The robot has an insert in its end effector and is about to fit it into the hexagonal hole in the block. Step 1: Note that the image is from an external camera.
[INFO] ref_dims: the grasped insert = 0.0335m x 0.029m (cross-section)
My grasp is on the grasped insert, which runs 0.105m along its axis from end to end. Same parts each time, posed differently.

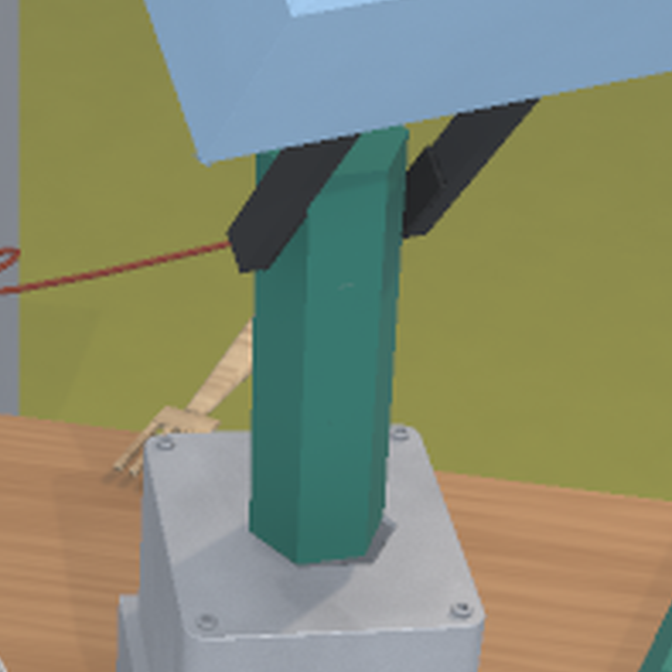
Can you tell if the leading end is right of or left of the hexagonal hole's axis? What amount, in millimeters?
Left, 2 mm
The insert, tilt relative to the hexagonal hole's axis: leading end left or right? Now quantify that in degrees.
Right, 2°

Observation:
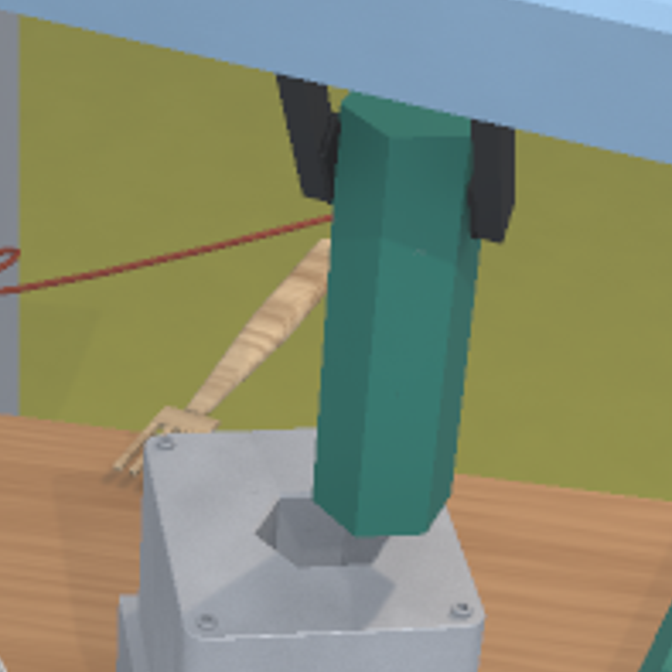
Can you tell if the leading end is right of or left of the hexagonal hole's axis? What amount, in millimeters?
Right, 13 mm
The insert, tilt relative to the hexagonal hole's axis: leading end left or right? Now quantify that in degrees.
Right, 1°

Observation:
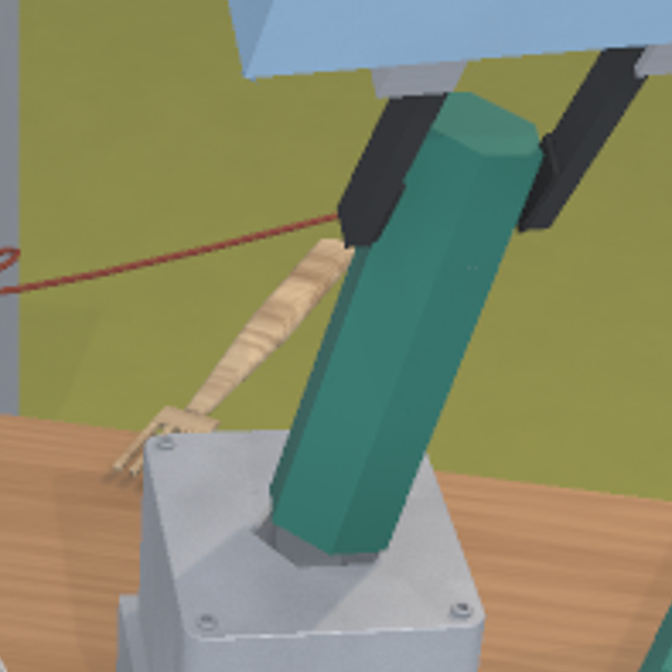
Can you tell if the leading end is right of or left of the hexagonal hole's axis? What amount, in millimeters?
Right, 1 mm
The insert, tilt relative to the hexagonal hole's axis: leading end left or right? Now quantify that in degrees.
Left, 14°

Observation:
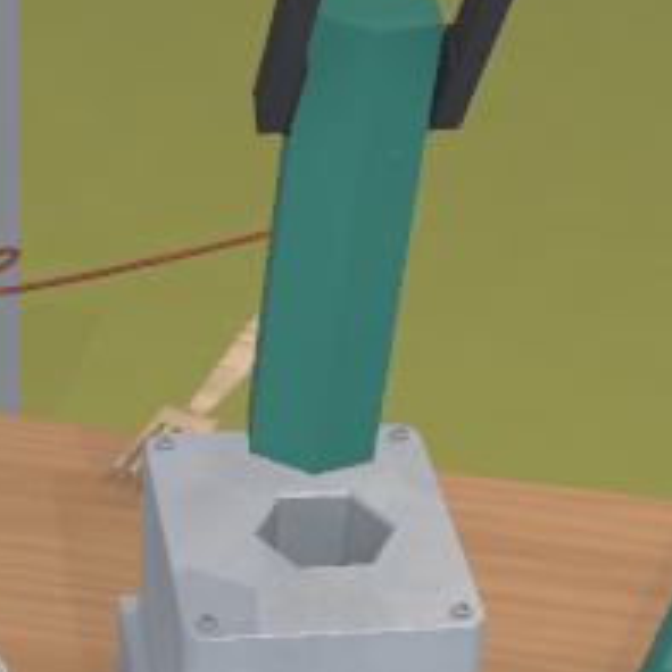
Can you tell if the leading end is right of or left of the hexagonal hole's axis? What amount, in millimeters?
Left, 5 mm
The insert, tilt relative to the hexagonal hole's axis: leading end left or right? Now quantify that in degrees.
Left, 3°

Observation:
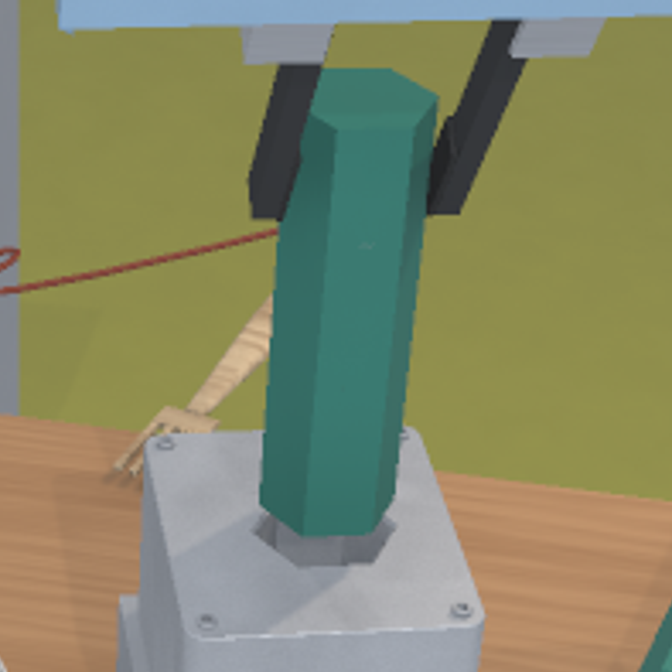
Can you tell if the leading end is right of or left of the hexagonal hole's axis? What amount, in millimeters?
0 mm
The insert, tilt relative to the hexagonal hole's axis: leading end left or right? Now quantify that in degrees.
0°

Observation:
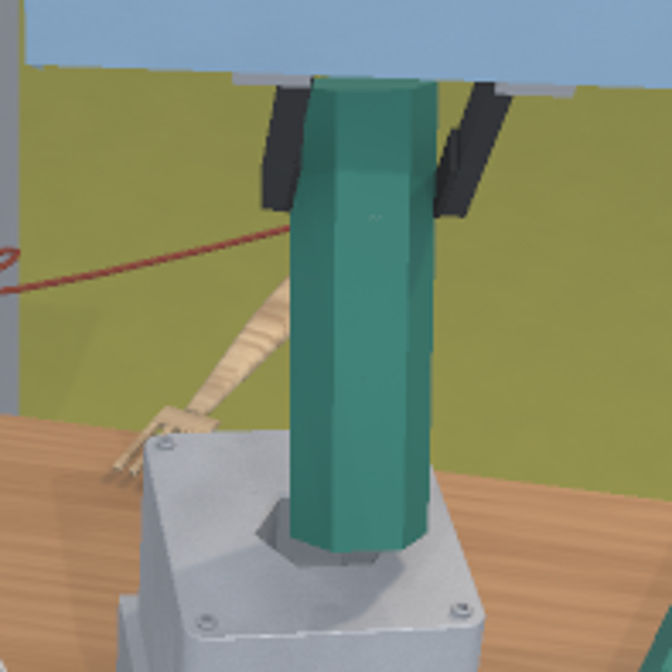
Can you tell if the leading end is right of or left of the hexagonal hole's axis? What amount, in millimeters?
Right, 9 mm
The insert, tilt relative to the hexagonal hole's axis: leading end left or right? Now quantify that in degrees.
Right, 5°

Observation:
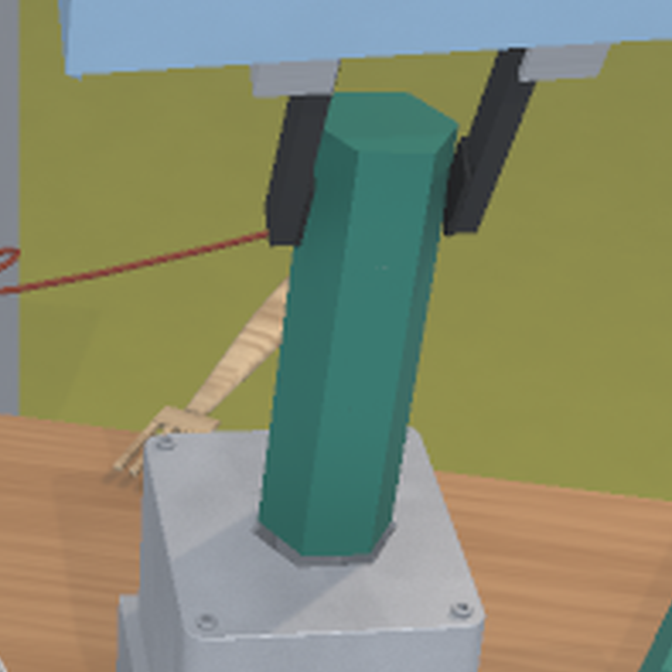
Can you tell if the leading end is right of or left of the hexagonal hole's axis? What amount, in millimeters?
0 mm
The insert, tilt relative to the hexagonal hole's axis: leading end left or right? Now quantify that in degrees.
Left, 3°
